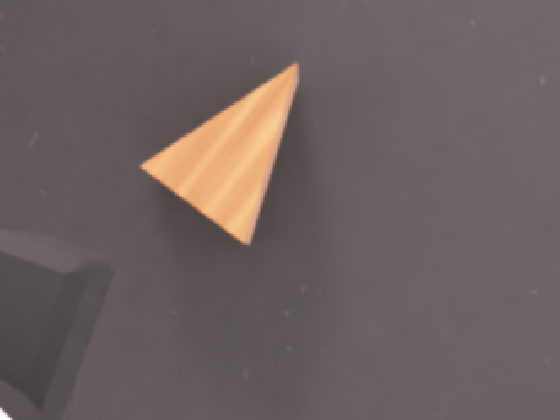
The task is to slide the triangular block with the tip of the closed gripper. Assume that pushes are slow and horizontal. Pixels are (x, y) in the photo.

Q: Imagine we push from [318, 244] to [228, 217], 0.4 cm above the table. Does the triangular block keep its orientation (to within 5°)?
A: No
